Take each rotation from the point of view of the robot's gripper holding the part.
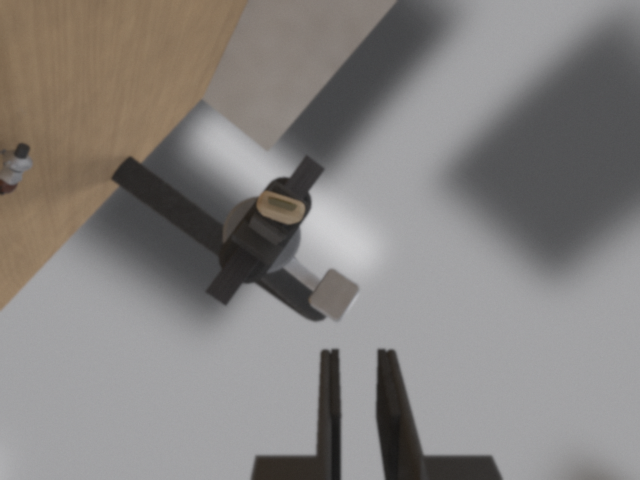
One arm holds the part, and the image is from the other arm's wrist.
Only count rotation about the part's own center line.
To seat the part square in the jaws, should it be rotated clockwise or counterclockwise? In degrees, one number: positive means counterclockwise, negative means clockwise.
18.6
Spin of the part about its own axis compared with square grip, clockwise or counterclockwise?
clockwise
